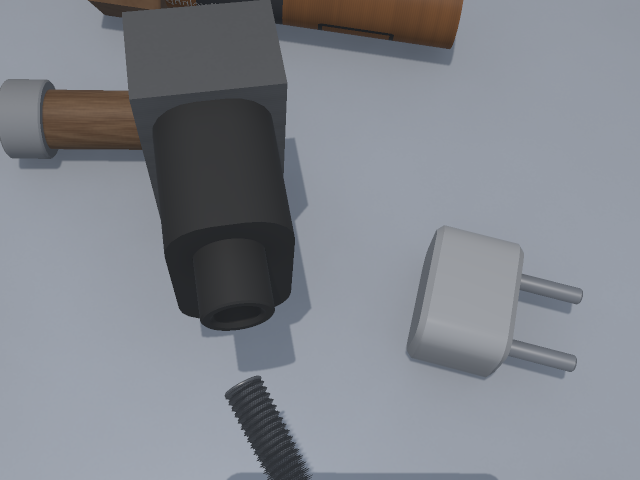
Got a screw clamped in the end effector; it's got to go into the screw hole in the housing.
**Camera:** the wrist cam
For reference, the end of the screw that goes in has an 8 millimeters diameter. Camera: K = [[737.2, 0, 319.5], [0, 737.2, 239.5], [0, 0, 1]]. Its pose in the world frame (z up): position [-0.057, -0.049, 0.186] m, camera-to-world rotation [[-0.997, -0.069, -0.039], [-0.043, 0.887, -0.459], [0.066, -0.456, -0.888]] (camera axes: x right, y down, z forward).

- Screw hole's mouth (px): [238, 317]
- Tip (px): [242, 385]
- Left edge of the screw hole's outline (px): [213, 321]
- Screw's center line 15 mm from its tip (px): [279, 457]
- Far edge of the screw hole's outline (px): [239, 326]
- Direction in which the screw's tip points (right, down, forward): [-0.48, -0.82, 0.30]
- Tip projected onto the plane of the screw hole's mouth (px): [233, 323]

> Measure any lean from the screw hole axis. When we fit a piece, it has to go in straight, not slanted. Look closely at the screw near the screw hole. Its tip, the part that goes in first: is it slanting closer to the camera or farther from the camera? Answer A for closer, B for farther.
A

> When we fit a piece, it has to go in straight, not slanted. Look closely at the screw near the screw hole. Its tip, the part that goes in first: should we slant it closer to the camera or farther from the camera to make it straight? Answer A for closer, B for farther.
B

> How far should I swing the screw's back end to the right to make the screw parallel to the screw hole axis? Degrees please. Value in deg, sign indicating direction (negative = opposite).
-19

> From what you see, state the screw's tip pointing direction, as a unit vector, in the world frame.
[0.53, -0.85, 0.08]

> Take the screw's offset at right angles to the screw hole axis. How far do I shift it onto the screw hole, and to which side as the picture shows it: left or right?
1.0 mm to the right

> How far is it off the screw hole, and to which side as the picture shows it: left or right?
1.0 mm to the left

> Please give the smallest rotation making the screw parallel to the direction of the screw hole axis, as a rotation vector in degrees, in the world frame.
[4, 1, -19]

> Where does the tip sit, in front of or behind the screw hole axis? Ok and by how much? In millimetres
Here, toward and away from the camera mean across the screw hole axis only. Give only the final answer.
Behind, 2.7 mm
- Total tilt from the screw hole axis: 19 degrees
